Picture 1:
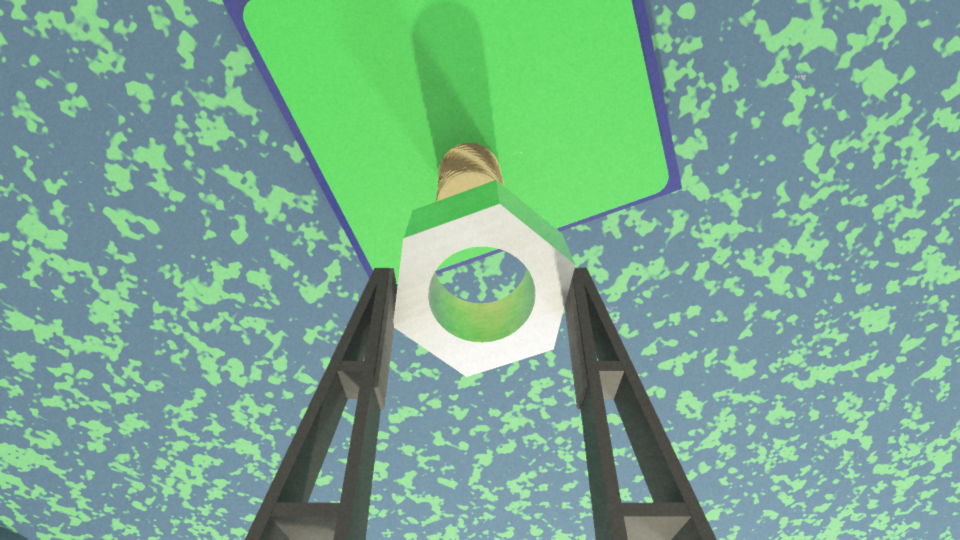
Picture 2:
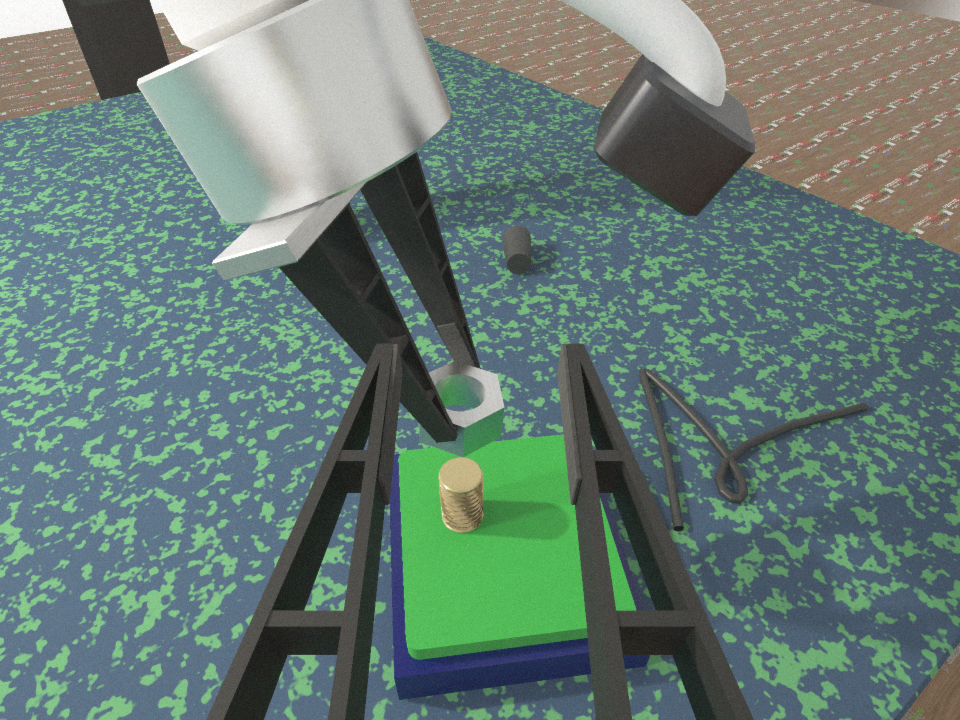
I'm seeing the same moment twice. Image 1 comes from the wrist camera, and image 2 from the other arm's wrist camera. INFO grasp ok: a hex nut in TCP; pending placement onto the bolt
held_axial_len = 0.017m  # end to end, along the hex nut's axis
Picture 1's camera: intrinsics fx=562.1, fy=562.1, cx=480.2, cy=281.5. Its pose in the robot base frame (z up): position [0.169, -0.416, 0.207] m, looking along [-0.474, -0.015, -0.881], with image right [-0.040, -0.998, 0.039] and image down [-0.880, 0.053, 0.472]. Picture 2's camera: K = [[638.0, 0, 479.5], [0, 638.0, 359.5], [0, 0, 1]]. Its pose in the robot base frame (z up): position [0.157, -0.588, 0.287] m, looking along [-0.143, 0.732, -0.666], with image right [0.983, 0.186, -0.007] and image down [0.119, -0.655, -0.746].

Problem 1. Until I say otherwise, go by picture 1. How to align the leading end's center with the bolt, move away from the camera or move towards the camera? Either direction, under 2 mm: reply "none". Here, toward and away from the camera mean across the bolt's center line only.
none
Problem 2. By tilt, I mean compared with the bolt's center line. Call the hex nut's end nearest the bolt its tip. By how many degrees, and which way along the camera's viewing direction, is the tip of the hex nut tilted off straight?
3° away from the camera
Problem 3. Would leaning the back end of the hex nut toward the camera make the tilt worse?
Yes
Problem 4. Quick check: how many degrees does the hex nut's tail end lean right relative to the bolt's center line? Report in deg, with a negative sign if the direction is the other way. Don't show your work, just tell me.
-1
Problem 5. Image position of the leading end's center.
(480, 261)
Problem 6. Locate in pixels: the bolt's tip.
(472, 207)
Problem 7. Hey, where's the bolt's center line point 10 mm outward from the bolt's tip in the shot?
(473, 221)
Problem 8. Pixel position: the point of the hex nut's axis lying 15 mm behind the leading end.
(481, 291)
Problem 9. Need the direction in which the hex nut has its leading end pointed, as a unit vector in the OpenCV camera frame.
[-0.01, -0.42, 0.91]
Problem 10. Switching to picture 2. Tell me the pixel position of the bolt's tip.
(460, 473)
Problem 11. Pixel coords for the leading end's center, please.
(458, 422)
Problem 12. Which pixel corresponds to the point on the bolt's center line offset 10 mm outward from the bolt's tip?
(460, 459)
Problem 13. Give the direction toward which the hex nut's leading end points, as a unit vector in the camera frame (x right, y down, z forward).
[-0.05, 0.75, 0.65]
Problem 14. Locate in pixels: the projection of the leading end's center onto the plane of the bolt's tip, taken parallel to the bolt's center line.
(460, 475)
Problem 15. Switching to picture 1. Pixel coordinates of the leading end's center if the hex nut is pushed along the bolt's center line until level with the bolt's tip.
(475, 206)
